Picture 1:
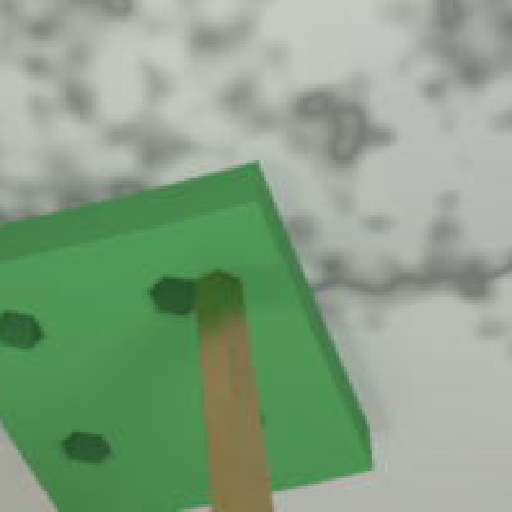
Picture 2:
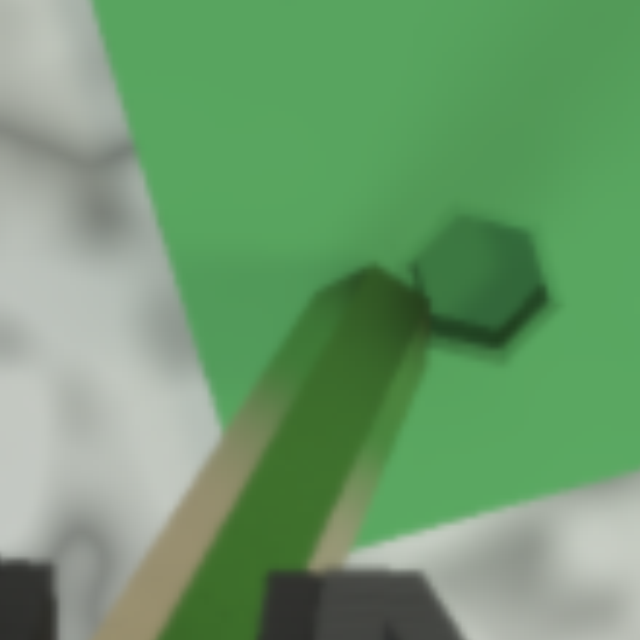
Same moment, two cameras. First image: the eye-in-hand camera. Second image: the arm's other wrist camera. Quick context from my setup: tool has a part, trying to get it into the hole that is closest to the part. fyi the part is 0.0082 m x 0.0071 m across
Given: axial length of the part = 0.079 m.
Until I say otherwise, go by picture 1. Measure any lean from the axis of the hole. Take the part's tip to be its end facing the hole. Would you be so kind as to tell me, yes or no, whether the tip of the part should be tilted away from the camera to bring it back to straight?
No
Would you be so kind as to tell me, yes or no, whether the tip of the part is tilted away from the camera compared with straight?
Yes
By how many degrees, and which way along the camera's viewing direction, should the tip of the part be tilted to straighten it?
5° toward the camera
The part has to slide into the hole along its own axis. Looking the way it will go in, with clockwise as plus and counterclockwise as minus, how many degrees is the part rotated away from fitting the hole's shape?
+19°
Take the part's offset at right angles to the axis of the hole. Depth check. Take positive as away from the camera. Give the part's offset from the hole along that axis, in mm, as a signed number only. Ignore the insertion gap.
-3.3
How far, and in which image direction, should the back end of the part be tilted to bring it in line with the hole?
5° to the left
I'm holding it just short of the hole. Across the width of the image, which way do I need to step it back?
To the left.
